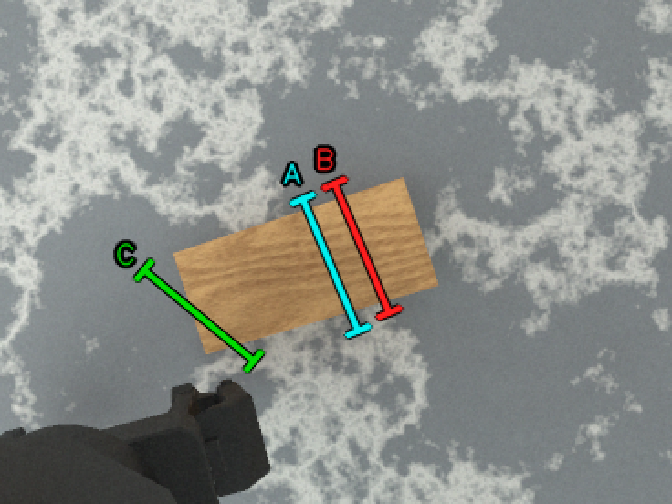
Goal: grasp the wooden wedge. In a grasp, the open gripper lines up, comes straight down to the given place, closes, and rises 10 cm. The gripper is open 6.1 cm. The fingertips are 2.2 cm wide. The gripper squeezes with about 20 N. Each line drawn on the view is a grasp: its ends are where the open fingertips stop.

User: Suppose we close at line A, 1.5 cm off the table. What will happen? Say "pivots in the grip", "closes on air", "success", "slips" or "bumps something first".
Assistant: success
